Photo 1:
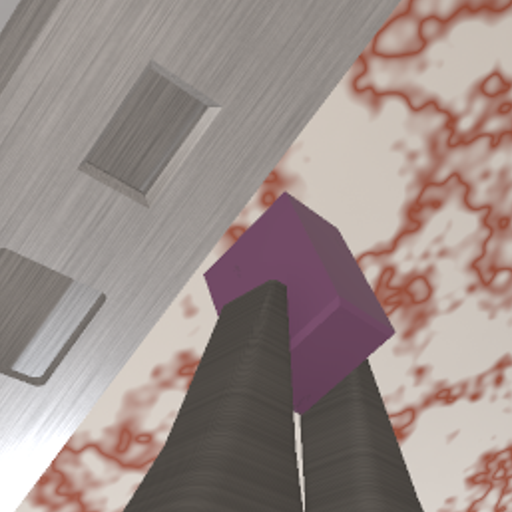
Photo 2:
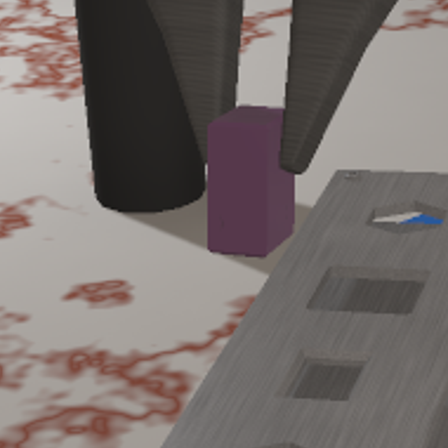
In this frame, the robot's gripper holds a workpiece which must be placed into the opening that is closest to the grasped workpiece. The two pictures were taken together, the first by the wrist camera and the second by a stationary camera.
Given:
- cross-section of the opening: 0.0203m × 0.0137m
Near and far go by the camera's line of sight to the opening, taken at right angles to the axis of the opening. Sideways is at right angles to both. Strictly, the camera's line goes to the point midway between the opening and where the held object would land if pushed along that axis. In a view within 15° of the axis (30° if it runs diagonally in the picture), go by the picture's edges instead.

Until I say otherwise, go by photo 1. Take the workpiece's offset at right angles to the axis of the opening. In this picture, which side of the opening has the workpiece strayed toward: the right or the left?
It has strayed toward the right.
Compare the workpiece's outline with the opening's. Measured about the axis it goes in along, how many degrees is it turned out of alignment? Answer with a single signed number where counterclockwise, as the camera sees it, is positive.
-2 degrees
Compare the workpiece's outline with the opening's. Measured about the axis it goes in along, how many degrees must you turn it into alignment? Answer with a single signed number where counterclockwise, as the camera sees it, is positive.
+2 degrees
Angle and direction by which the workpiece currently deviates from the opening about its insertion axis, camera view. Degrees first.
2° clockwise
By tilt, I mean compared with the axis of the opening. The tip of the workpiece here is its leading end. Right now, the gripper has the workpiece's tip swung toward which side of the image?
Right
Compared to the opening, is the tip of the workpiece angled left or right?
Right.
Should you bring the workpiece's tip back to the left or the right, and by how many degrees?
The left, 9°
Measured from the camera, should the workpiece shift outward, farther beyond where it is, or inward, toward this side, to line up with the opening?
Inward
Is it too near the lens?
No
